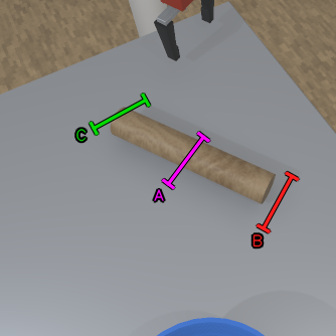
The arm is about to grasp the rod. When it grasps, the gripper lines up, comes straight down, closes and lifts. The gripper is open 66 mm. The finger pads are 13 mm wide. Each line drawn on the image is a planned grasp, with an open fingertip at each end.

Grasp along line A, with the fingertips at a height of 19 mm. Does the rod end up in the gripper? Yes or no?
Yes
